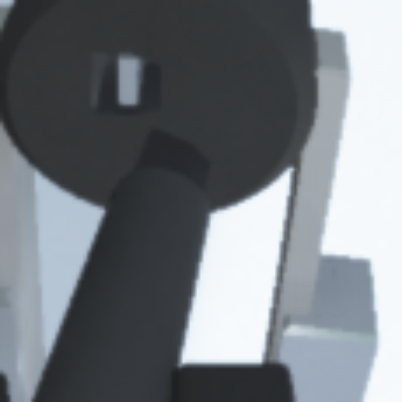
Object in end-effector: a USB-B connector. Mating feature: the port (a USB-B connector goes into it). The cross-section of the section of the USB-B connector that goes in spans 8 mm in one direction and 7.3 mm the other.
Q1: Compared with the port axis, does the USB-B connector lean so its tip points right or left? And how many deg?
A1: right, 4 degrees
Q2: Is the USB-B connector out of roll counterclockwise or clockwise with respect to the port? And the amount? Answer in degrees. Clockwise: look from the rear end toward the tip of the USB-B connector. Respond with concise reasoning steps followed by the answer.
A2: Across its tip, its midline runs from (139, 156) to (201, 182)
Matched to the port, that would run from (137, 165) to (203, 173)
So it's rolled about 18° clockwise
Final answer: clockwise, 18 degrees
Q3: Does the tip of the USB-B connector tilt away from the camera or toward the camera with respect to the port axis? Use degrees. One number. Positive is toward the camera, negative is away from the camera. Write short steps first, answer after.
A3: Tip at (170, 169)
30 mm back along its center line: (124, 323)
If it were straight, that would be at (141, 375)
The difference has a component of 43.0 px toward the camera
At about 7.69 px/mm, that's 43.0 / 7.69 = 5.6 mm
Its rear end leans asin(5.6 / 30) = 11° that way, so its tip points away from the camera
Final answer: -11
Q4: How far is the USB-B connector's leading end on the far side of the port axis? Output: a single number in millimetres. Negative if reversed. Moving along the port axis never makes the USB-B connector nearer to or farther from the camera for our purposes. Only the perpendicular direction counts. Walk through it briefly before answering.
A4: Tip at (170, 169), port at (126, 85)
Gap along the axis ≈ 11.1 mm
Pushed straight in, it lands at (177, 112)
Its miss has a component of 17.9 px away from the camera
Scale that way ≈ 6.99 px/mm
Offset = 17.9 / 6.99 = 2.6 mm
Final answer: 2.6
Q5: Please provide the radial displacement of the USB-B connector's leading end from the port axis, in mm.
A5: 6.8 mm
